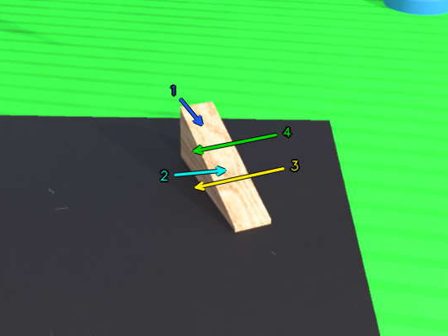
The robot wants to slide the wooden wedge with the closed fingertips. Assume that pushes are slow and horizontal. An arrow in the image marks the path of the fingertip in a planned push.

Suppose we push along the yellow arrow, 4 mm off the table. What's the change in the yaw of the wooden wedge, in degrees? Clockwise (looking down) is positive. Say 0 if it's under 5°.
51
